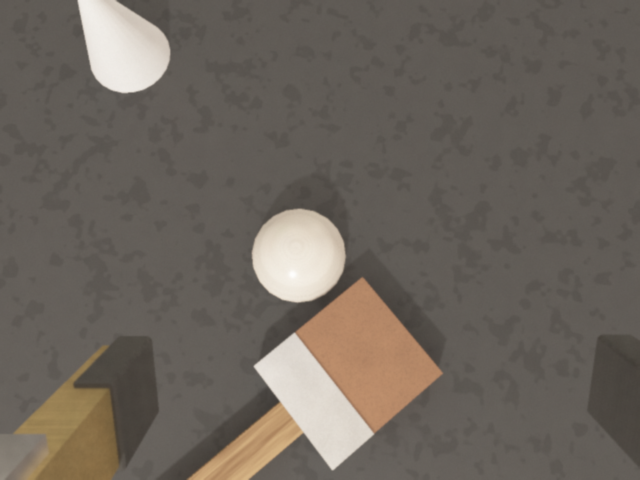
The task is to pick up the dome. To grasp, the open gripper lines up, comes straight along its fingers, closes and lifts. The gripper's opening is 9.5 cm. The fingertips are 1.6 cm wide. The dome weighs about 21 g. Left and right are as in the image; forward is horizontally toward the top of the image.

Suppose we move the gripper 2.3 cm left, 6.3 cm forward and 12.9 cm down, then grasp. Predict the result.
It slips out of the fingers as they lift.

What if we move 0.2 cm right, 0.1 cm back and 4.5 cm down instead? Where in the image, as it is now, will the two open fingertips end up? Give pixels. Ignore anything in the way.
[211, 368] and [516, 367]

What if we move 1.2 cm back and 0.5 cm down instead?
[161, 429] and [583, 428]

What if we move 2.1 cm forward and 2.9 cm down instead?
[197, 290] and [526, 288]

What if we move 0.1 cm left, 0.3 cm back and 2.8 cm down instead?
[186, 378] and [531, 377]

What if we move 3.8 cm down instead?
[201, 364] and [520, 364]

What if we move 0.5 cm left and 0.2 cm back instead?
[133, 384] and [569, 384]
